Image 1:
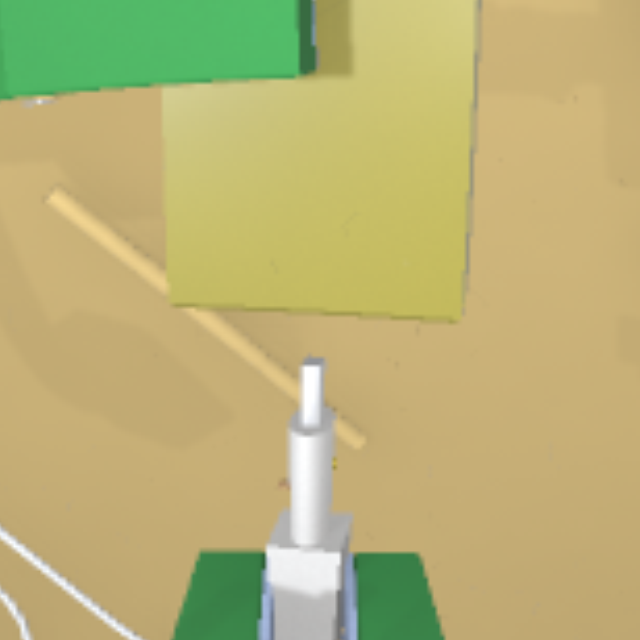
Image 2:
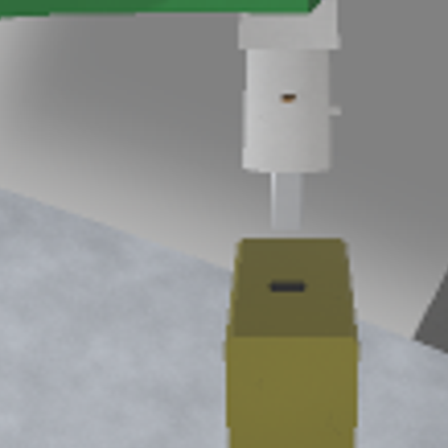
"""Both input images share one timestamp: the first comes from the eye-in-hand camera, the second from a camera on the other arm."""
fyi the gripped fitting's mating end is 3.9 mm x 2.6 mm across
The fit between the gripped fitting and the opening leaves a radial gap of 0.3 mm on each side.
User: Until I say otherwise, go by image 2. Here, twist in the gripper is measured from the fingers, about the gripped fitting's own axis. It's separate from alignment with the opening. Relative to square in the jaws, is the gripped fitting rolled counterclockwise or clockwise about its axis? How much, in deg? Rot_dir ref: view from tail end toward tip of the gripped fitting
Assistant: Can't tell exactly from this view: somewhere between 4° counterclockwise and 35° counterclockwise. I'd look again from closer, or from another side.
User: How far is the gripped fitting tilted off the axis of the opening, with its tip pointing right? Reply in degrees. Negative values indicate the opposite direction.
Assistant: 0
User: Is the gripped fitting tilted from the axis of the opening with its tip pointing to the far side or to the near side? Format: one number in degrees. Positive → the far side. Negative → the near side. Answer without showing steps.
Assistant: 0
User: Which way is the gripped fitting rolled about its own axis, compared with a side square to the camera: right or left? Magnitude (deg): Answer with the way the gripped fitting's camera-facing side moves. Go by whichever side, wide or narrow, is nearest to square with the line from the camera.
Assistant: Hard to tell from this view: probably between 45° left and 15° right. A closer look or another angle would help.
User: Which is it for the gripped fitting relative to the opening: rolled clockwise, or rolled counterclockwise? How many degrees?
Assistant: Can't tell exactly from this view: somewhere between 23° clockwise and 9° counterclockwise. I'd look again from closer, or from another side.
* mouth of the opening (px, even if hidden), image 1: x=311, y=299
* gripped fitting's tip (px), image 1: x=313, y=361
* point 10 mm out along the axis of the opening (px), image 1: x=311, y=376
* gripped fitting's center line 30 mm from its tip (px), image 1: x=310, y=572
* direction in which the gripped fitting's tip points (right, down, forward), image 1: [0.02, -0.86, -0.51]
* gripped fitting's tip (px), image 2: x=287, y=226
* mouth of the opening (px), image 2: x=287, y=286
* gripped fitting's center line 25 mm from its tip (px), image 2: x=288, y=28
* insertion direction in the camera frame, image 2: [0.00, 0.84, 0.55]
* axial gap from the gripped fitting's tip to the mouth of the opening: 8.0 mm
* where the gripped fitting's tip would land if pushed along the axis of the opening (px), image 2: x=287, y=285
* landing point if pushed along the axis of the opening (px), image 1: x=313, y=299
